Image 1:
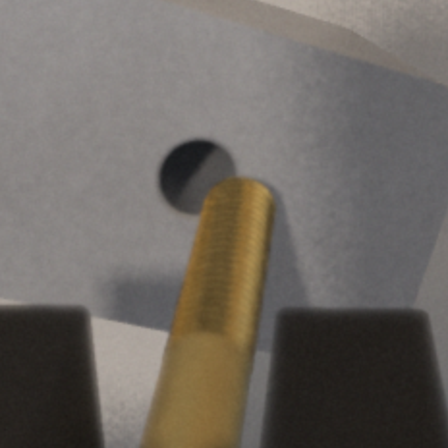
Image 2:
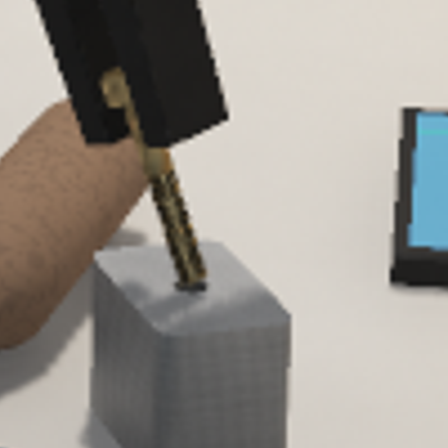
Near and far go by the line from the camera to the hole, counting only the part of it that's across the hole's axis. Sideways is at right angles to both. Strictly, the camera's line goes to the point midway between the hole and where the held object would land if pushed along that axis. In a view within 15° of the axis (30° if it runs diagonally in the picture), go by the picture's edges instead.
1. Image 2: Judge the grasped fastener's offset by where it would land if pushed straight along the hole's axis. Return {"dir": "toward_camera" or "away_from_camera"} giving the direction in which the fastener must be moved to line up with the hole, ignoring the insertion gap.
{"dir": "away_from_camera"}
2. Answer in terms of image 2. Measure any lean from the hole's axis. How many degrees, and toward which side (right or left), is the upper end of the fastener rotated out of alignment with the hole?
19° to the left
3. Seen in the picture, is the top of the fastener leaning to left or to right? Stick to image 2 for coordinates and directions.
left
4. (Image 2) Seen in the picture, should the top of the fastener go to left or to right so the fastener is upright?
right
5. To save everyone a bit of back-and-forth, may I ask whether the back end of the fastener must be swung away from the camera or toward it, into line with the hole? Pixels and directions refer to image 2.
Toward
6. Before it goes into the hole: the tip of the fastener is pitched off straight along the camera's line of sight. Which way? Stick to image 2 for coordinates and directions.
Toward the lens
